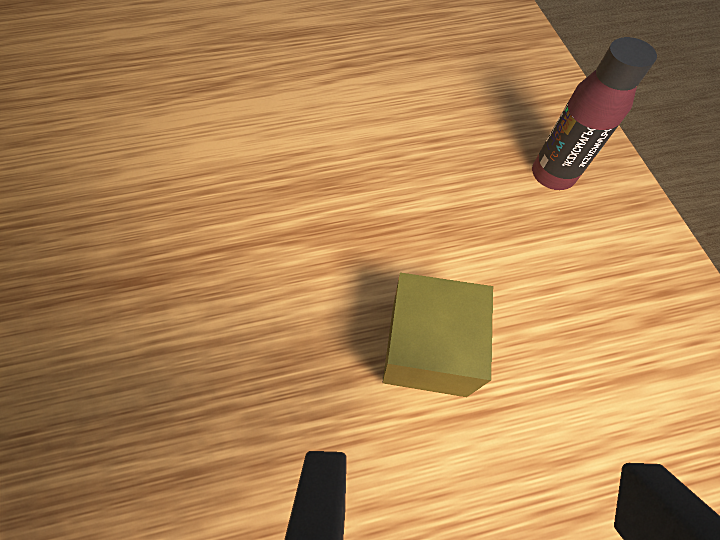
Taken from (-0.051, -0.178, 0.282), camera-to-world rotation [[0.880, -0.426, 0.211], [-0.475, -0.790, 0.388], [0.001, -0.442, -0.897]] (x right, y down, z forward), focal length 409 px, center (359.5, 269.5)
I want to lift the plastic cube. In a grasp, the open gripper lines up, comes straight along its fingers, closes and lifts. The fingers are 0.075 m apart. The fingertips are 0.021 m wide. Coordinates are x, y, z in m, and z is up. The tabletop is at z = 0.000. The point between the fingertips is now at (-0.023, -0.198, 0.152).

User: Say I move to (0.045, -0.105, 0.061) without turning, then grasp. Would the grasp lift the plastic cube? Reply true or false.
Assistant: false

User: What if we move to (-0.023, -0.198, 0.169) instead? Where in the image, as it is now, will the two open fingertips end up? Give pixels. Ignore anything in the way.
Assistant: (344, 485) and (653, 497)

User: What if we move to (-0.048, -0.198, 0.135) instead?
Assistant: (275, 525) and (521, 535)
